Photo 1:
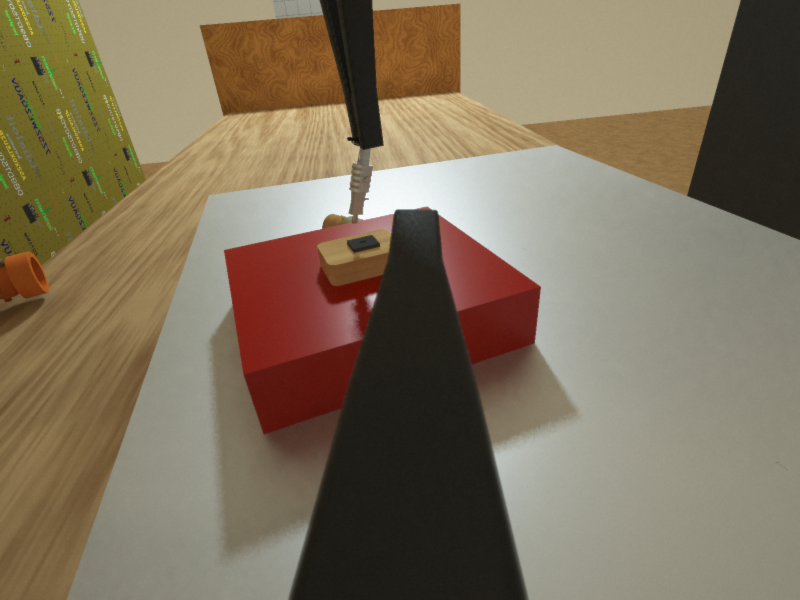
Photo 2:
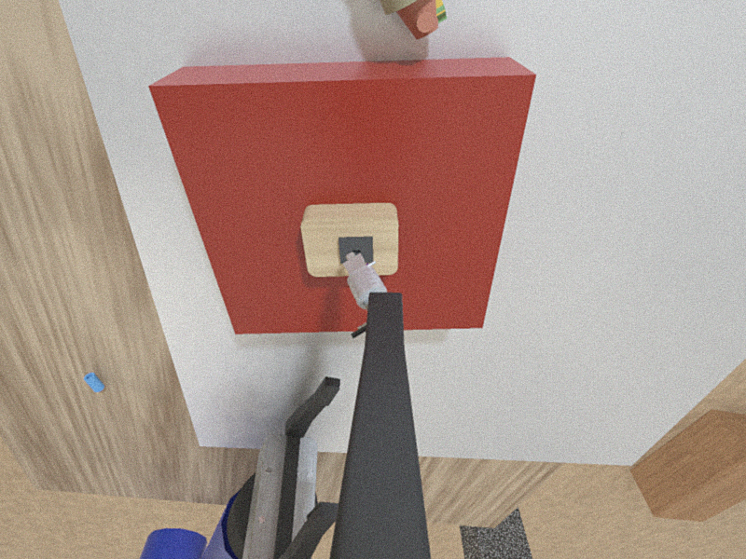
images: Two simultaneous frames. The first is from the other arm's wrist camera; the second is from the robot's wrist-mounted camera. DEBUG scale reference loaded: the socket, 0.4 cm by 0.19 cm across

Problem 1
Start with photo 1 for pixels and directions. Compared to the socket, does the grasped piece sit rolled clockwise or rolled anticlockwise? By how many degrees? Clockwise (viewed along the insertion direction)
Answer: Hard to tell from this view: somewhere between 9° anticlockwise and 42° anticlockwise. I'd look again from closer, or from another side.
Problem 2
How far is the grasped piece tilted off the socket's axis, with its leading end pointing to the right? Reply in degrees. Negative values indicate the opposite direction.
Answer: -16
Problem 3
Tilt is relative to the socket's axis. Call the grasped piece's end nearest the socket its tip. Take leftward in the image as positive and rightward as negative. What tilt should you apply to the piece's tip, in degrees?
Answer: -16°
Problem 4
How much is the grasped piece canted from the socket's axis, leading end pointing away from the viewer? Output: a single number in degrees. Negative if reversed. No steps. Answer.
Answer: -8
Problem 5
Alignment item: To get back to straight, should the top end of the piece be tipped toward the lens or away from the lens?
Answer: The top end should be tipped 8° toward the lens.
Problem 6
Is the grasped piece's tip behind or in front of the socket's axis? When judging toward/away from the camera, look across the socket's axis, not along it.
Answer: Behind
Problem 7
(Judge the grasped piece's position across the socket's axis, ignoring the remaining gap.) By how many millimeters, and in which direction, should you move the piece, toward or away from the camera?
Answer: 4 mm toward the camera
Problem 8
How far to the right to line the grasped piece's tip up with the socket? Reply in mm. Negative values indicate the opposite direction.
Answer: 3
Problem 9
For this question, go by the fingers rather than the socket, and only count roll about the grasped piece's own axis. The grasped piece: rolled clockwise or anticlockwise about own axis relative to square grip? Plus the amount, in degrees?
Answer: Unclear from this view: probably between 16° anticlockwise and 49° anticlockwise. I'd look again from closer, or from another side.
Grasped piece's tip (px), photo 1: [354, 223]
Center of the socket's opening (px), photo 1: [363, 241]
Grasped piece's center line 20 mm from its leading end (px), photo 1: [359, 186]
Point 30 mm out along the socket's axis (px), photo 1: [356, 188]
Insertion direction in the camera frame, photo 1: [0.07, 0.85, 0.53]
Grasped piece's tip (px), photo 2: [349, 255]
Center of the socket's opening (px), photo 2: [356, 251]
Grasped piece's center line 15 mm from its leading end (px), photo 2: [359, 273]
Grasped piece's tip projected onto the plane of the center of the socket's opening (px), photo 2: [350, 242]
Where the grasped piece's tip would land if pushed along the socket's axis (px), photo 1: [356, 239]
